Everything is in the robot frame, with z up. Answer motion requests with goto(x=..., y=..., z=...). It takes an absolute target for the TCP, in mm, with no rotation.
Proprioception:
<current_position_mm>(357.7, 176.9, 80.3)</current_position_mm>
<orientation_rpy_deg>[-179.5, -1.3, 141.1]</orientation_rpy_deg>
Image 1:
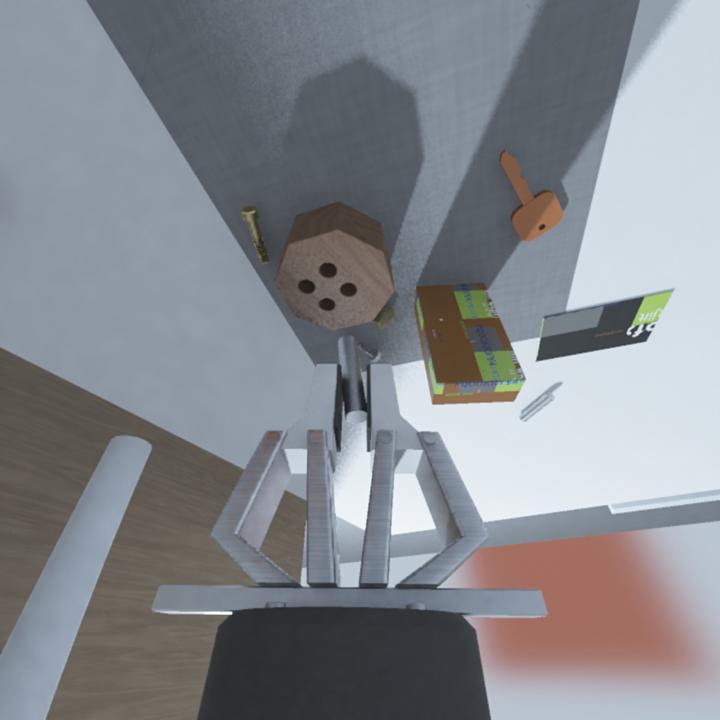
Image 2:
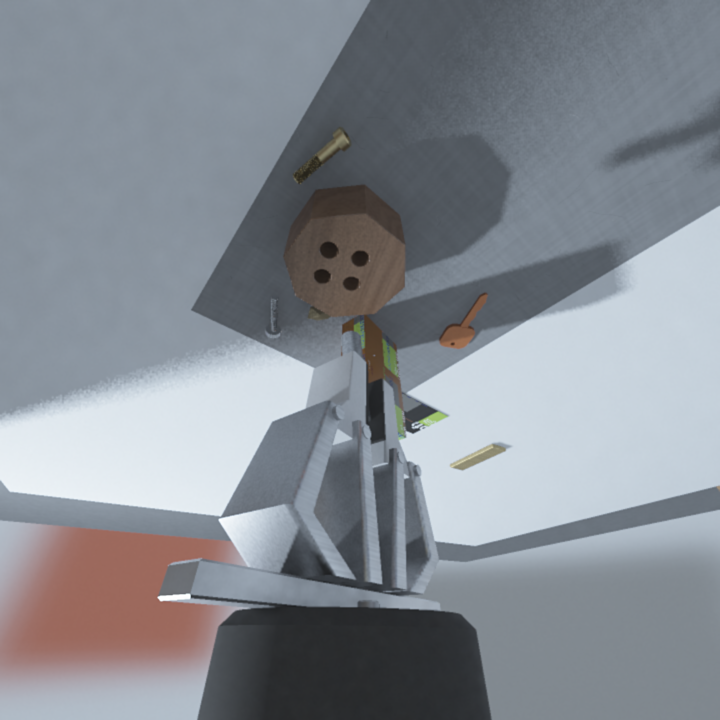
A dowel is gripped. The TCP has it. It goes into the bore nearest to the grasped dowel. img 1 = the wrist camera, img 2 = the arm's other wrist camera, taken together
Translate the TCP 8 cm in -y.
goto(x=357.7, y=96.9, z=80.3)
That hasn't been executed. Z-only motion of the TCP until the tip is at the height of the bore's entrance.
goto(x=357.7, y=176.9, z=38.3)
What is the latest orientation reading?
[-179.5, -1.3, 141.1]
